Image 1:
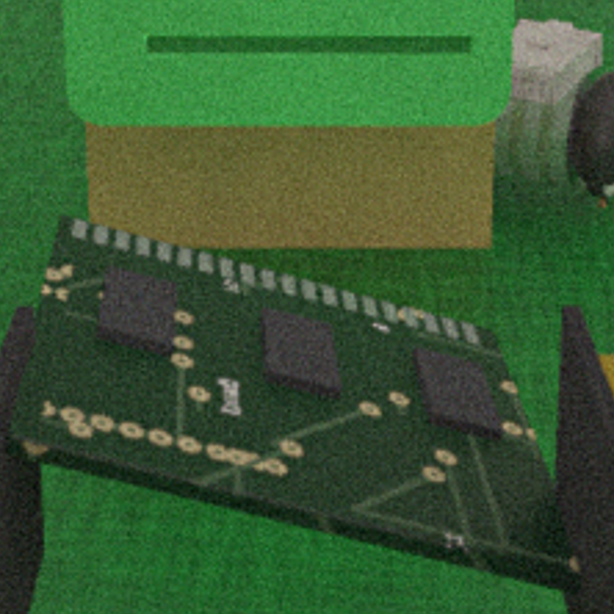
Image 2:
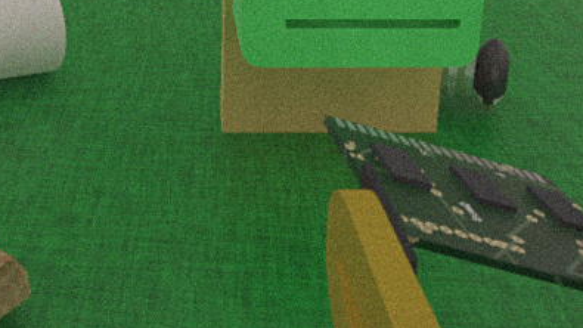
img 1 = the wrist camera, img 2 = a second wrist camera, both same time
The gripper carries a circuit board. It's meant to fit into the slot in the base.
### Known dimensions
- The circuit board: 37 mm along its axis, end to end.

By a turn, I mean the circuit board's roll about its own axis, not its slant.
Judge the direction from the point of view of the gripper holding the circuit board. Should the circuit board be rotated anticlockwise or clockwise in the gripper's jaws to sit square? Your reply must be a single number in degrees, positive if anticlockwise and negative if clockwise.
18
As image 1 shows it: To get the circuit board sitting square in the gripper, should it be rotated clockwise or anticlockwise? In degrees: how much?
Anticlockwise, 18°
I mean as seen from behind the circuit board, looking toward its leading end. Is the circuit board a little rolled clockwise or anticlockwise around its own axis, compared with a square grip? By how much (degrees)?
Clockwise, 18°
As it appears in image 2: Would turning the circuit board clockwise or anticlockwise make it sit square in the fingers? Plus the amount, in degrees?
Anticlockwise, 18°
